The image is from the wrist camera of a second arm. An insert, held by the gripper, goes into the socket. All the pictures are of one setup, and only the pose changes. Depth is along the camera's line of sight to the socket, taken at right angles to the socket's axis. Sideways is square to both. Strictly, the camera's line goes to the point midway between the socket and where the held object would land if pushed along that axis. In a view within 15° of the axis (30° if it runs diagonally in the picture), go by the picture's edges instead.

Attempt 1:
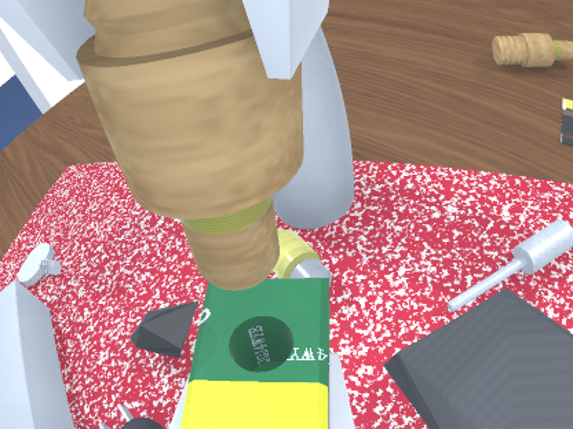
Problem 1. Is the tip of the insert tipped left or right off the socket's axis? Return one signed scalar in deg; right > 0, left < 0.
0

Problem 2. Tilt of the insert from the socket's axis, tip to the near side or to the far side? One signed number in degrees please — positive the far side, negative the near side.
0

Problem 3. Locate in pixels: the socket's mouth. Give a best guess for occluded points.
[261, 343]

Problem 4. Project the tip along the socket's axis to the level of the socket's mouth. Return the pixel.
[261, 343]

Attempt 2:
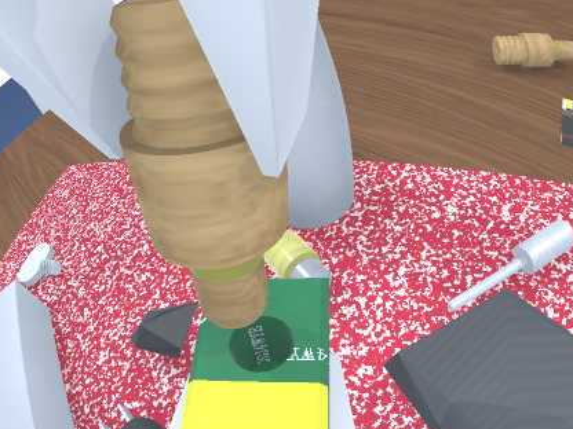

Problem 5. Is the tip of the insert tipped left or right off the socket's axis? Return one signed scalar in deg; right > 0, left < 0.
-4

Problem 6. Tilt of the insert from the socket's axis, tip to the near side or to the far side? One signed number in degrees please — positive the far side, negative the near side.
-6

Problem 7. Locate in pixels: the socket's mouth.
[261, 343]

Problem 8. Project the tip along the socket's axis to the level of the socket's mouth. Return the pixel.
[242, 330]

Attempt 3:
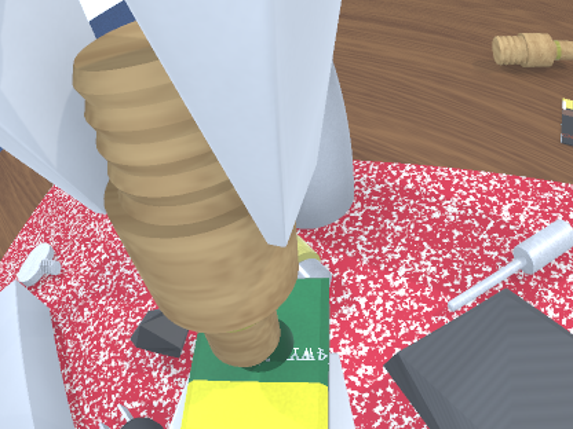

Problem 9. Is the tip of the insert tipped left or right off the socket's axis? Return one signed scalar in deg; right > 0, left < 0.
0

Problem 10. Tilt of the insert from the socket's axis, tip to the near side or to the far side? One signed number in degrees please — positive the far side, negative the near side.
-1

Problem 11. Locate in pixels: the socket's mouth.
[261, 343]

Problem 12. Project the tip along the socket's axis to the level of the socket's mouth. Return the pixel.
[252, 358]

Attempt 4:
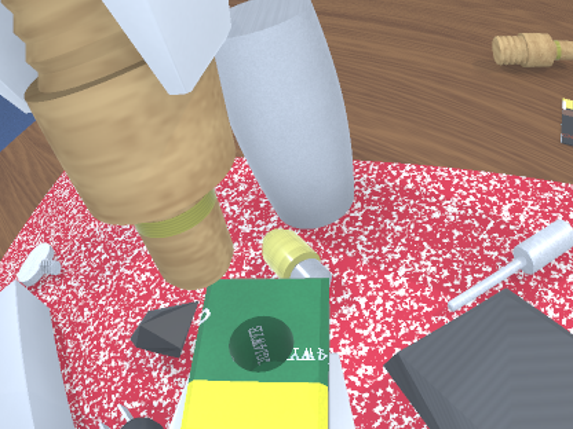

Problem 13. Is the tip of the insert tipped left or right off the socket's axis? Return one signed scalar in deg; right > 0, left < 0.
4

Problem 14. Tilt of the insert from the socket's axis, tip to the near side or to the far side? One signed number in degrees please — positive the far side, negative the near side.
-3

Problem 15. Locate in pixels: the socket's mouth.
[261, 343]

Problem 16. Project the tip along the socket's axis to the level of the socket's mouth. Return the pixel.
[224, 332]

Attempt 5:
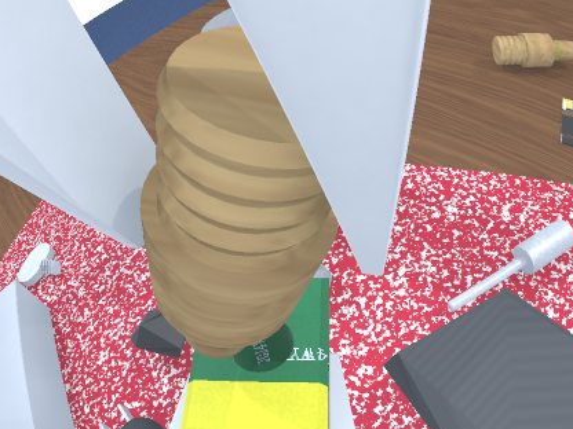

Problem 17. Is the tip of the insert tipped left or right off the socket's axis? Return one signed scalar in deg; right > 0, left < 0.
-13

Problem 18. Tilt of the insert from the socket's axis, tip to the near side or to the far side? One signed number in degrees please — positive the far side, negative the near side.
15

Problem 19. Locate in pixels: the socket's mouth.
[261, 343]

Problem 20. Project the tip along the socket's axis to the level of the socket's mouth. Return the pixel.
[224, 347]

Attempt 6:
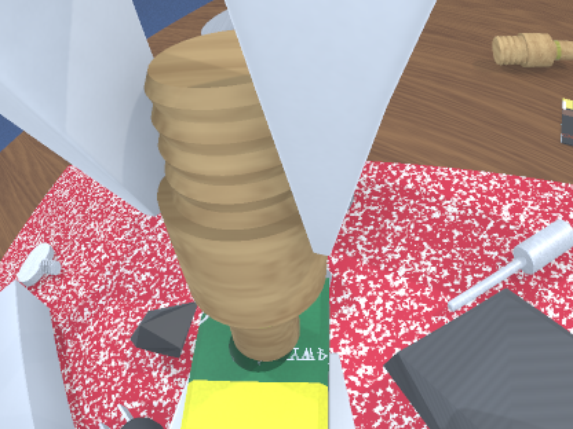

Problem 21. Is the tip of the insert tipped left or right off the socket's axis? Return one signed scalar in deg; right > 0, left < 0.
-3

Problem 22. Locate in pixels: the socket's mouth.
[261, 343]

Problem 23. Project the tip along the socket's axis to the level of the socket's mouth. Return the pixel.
[268, 342]

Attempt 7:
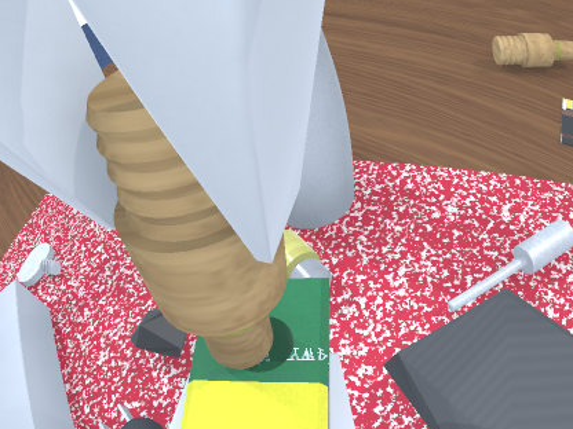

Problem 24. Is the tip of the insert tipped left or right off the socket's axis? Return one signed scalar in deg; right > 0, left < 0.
0

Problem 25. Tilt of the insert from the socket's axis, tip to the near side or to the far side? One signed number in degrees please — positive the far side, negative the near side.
-2

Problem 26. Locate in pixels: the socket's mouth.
[261, 343]

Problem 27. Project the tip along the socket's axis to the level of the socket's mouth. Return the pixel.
[242, 345]

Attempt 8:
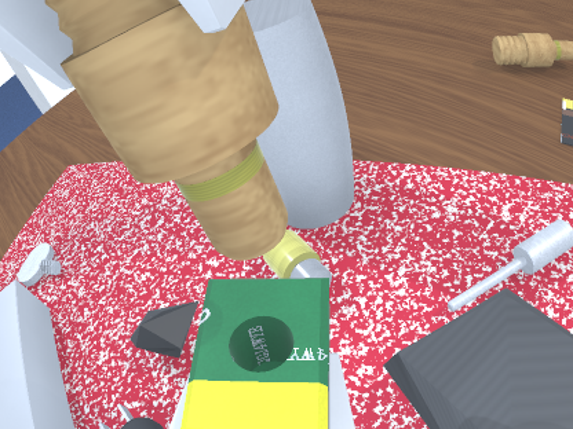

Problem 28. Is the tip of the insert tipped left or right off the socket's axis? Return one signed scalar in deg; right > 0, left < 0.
13

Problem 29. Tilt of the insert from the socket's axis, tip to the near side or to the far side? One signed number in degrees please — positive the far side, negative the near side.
-8

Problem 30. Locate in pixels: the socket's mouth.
[261, 343]

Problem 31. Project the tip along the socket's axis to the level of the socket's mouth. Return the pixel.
[271, 321]
